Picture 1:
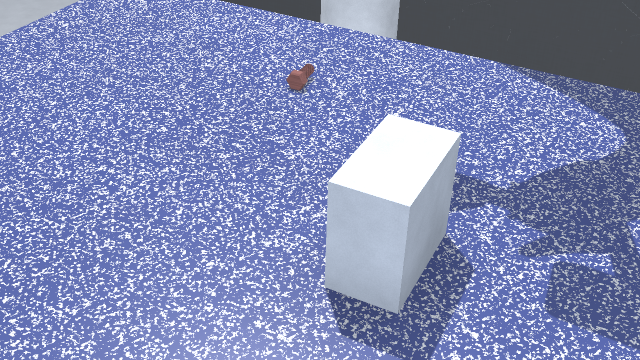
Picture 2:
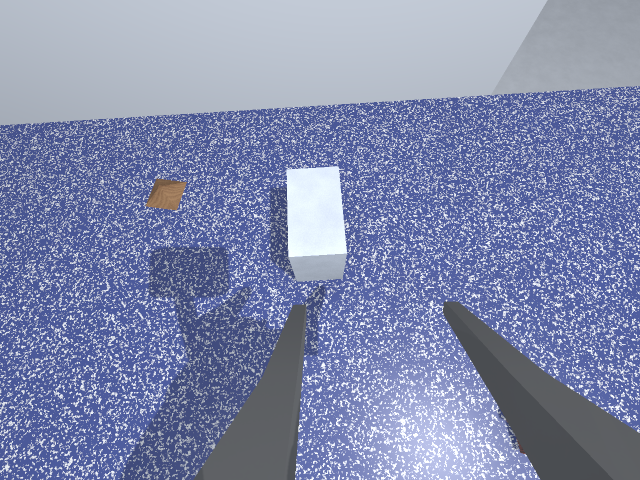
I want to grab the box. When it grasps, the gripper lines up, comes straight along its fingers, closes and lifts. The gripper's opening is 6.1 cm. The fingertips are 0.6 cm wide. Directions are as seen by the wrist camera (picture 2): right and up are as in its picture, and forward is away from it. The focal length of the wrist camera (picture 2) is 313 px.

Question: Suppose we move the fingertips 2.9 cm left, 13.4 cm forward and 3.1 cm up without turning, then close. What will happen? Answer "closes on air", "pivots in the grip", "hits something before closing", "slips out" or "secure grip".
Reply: secure grip

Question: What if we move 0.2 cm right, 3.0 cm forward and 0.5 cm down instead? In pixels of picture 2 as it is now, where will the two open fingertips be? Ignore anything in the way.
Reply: (312, 306) and (425, 304)

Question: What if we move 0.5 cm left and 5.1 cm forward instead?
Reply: (301, 291) and (401, 288)

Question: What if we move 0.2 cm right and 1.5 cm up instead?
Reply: (311, 276) and (448, 273)

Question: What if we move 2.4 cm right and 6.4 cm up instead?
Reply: (359, 165) and (496, 162)

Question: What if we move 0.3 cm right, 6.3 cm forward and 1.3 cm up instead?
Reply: (314, 267) and (409, 265)

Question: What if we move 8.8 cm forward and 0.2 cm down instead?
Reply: (311, 286) and (395, 284)

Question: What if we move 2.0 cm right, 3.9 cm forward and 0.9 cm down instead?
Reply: (344, 310) and (451, 308)

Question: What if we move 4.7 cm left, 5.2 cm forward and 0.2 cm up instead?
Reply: (234, 286) and (333, 284)
